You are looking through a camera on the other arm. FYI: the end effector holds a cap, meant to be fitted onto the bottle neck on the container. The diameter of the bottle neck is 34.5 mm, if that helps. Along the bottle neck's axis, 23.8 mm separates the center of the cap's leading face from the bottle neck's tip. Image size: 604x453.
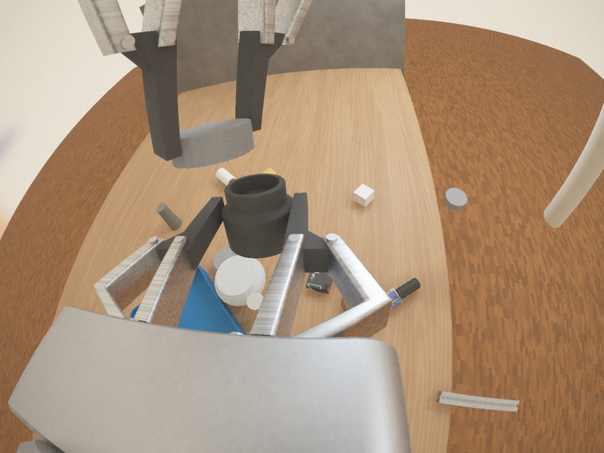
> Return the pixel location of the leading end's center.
(213, 153)
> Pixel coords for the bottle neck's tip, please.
(254, 183)
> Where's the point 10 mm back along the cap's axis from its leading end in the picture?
(209, 133)
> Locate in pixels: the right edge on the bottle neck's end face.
(283, 178)
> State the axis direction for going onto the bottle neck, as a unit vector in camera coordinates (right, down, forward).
[0.06, 0.85, 0.52]
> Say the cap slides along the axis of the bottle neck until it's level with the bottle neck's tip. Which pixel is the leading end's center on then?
(222, 198)
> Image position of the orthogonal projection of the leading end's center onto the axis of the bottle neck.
(248, 142)
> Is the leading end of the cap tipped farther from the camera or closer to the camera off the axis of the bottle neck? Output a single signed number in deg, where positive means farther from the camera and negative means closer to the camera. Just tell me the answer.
0
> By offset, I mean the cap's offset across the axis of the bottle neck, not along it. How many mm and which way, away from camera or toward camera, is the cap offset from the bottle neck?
11.9 mm toward the camera.
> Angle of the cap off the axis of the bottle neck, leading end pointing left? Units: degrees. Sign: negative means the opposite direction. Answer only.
-1
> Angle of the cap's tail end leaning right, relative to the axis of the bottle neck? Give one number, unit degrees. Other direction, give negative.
-1
